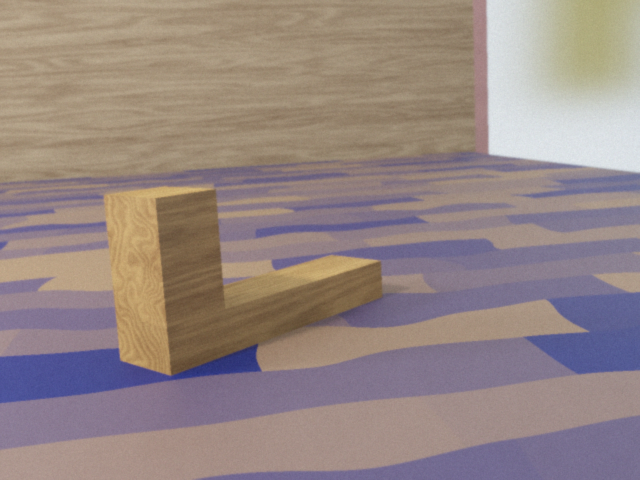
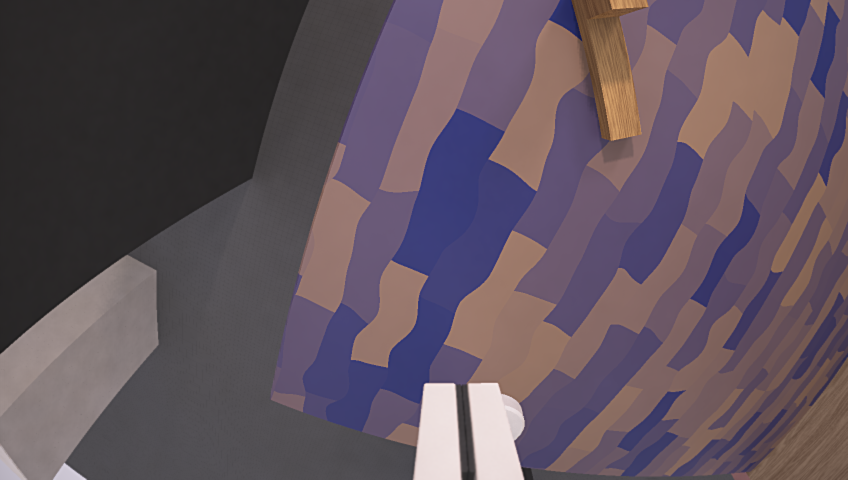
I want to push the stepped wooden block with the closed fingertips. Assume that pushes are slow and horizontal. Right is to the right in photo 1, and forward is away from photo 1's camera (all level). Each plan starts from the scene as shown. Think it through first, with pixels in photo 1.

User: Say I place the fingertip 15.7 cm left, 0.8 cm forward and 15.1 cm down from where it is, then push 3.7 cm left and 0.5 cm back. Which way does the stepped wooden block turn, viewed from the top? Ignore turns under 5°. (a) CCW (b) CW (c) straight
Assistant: Center of mass: (232, 288)
Path: (296, 209) to (192, 216)
Looking along the push, its line passes 2.1 cm left of the center of mass.
Pushing on the left turns it clockwise.
Answer: b

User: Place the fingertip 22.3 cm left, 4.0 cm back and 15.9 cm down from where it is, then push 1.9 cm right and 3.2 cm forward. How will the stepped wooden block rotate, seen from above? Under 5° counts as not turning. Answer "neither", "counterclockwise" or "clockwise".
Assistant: Center of mass: (232, 288)
Path: (72, 270) to (157, 247)
The line of the push goes through the center of mass.
That leaves almost no lever to turn it.
Answer: neither

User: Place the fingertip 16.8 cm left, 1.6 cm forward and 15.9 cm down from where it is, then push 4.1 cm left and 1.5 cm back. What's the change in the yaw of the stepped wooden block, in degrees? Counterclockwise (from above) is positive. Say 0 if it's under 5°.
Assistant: Center of mass: (232, 288)
Path: (268, 231) to (150, 244)
Looking along the push, its line passes 1.5 cm left of the center of mass.
Pushing on the left turns it clockwise.
Answer: -16
